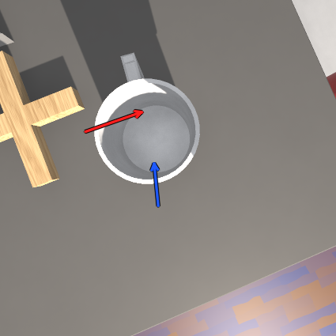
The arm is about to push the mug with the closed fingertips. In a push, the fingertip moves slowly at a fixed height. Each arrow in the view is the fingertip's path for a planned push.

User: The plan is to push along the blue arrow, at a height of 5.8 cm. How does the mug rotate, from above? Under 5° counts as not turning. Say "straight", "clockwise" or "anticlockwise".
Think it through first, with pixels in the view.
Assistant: The push goes from (158, 205) to (154, 163).
In the view, it goes mostly up.
The center of mass is at (151, 130).
The push's line passes through the center of mass.
Pushing up, through the center of mass, slides it with almost no turn.
Answer: straight
